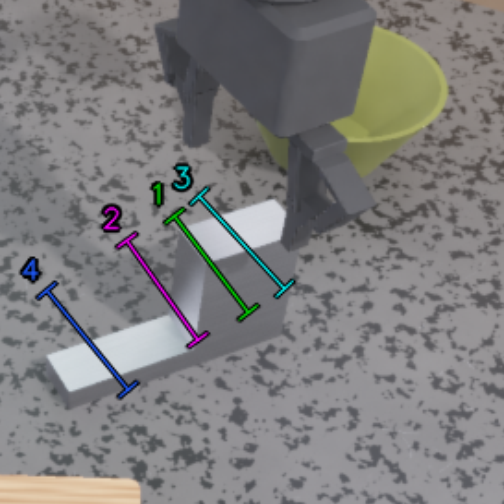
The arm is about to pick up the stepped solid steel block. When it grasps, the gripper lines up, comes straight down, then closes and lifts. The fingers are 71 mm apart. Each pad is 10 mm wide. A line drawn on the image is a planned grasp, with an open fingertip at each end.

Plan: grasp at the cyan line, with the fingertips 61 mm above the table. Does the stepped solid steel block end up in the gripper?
Yes.
